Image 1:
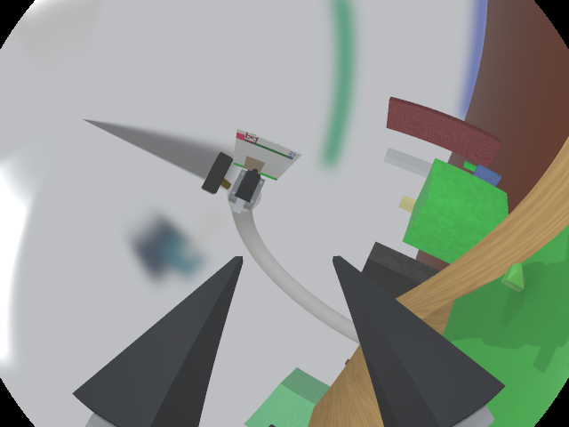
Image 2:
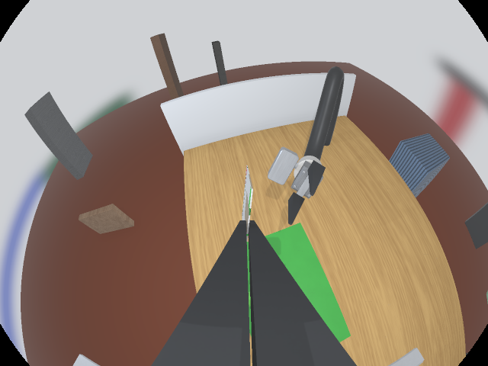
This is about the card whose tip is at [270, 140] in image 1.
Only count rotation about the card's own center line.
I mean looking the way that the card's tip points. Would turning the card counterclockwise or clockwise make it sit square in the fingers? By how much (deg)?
counterclockwise, 5°
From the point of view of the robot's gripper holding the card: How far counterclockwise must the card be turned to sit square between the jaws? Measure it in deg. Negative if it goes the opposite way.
5
